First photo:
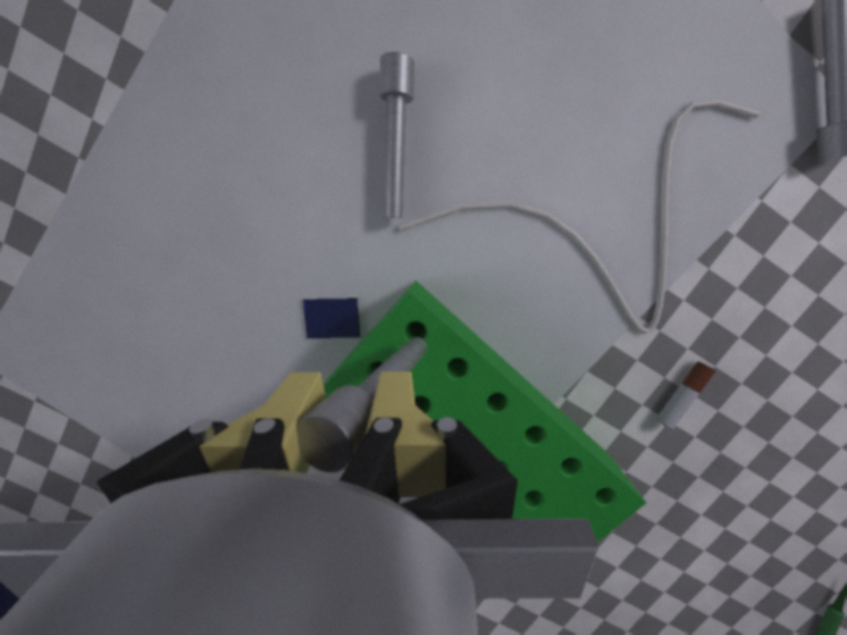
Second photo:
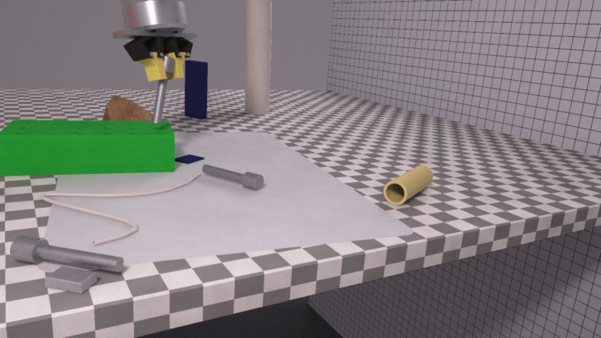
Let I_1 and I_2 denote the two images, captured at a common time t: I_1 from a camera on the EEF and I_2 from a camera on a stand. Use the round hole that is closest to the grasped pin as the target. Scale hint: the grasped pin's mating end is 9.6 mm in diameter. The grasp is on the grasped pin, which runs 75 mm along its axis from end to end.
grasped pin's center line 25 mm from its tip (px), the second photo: (159, 101)
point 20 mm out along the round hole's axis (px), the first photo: (412, 345)
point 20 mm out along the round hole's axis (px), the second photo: (159, 114)
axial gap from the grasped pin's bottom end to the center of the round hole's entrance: 9.9 mm
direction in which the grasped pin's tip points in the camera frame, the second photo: [-0.17, 0.99, 0.03]

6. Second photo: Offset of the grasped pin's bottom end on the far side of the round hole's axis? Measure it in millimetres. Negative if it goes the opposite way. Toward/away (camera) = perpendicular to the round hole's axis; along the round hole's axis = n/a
2.0

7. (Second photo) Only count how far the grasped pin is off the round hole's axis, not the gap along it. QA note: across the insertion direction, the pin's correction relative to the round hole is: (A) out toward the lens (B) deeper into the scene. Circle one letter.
A
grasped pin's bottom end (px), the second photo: (156, 123)

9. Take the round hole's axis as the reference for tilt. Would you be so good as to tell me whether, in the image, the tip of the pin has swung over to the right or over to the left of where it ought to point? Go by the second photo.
It has swung 9.4° over to the left.

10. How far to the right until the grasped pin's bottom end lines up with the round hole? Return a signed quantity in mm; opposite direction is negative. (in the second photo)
3.6

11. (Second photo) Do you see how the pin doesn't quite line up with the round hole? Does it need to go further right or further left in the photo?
It needs to go further right.

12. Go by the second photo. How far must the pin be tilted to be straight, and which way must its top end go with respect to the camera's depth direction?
11.8 degrees, top end toward the camera

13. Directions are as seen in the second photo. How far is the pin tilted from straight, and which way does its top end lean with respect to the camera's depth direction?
11.8 degrees, top end away from the camera
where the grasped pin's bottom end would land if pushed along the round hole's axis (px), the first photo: (418, 340)
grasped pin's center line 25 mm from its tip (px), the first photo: (396, 368)
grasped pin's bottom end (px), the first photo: (416, 347)
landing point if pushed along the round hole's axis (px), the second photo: (156, 132)
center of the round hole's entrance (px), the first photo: (415, 332)
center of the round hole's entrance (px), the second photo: (159, 132)

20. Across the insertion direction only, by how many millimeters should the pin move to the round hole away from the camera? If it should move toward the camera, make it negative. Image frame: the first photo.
-3.7 mm

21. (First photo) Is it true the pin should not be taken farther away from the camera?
Yes
